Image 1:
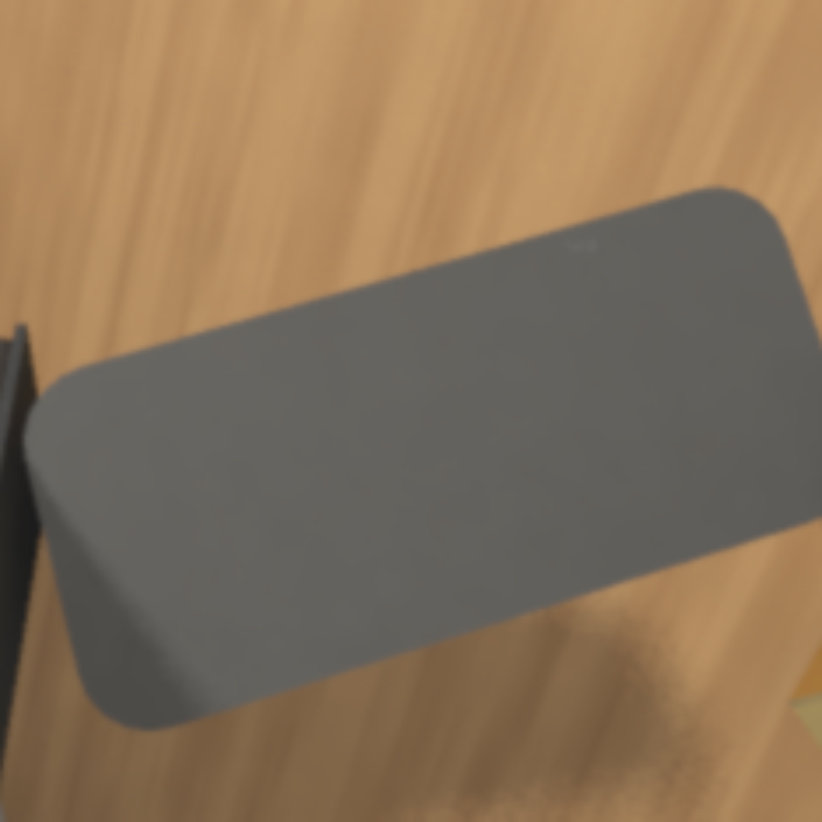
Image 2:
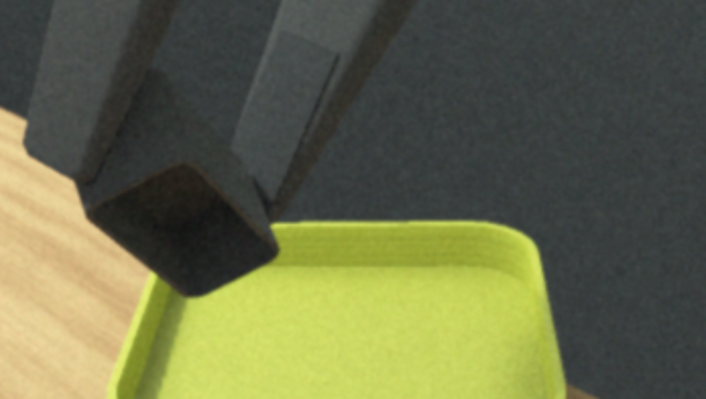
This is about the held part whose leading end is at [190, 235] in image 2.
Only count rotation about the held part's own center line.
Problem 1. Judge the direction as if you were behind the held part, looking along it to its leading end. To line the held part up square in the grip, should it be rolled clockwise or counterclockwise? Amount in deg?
Clockwise, 17 degrees
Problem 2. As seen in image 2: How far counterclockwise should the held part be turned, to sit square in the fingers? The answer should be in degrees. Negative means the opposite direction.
17
